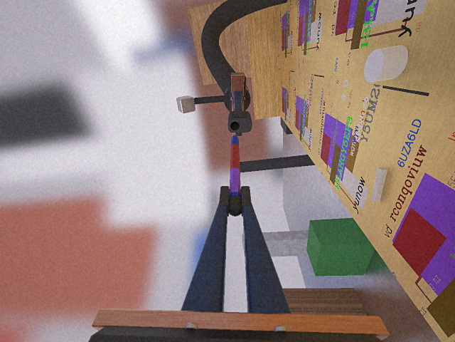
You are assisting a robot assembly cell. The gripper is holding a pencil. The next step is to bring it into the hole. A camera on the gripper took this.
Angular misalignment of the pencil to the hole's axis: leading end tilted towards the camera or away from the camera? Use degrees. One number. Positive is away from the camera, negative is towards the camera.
0
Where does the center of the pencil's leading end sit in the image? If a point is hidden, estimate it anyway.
(234, 133)
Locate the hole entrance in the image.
(234, 126)
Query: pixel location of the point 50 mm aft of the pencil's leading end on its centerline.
(235, 150)
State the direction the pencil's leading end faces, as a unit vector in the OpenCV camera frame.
[0.03, -0.58, 0.82]
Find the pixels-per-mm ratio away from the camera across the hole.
0.6
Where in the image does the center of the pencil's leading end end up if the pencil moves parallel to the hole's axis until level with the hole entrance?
(234, 125)
